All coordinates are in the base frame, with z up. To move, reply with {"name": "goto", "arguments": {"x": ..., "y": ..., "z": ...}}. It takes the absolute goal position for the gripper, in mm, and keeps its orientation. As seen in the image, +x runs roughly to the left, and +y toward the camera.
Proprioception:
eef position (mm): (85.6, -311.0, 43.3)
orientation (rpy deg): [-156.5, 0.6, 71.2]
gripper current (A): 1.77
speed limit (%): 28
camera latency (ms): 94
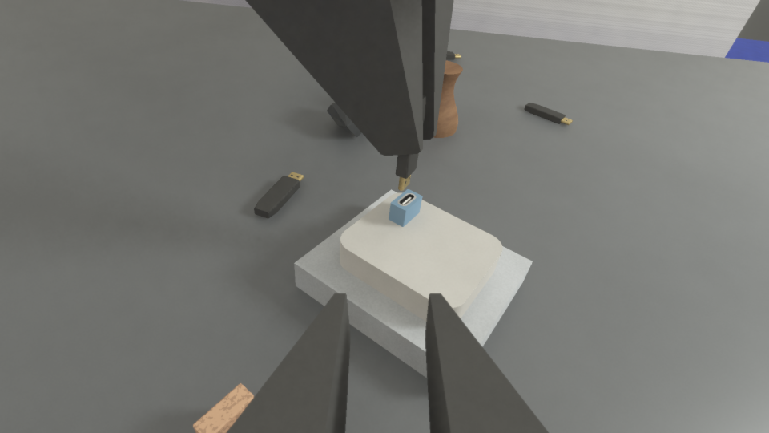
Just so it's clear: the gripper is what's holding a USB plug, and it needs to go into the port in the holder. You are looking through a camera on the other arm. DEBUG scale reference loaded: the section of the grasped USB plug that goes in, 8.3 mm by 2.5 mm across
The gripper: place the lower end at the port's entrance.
{"name": "goto", "arguments": {"x": 83.4, "y": -310.2, "z": 37.3}}
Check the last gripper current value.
1.77 A
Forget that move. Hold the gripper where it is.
{"name": "goto", "arguments": {"x": 85.6, "y": -311.0, "z": 43.3}}
